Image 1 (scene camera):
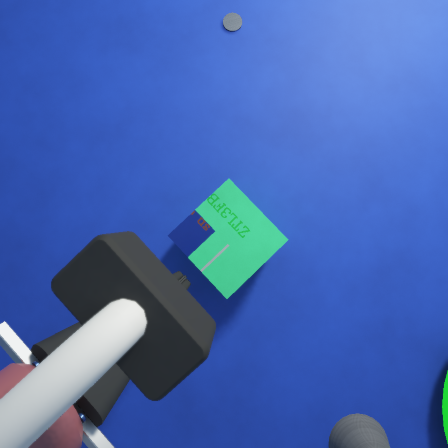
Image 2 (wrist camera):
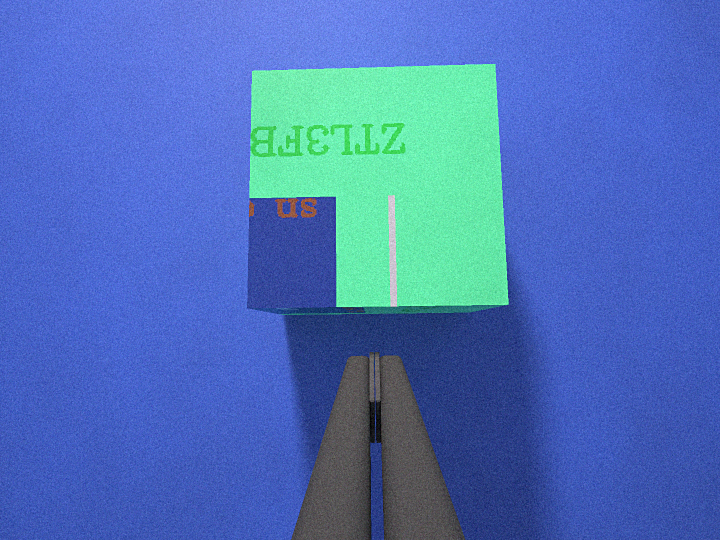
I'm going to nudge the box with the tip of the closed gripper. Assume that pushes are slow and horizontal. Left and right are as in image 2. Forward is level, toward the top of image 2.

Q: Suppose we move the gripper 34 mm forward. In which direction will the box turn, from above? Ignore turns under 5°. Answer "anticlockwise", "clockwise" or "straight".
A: straight
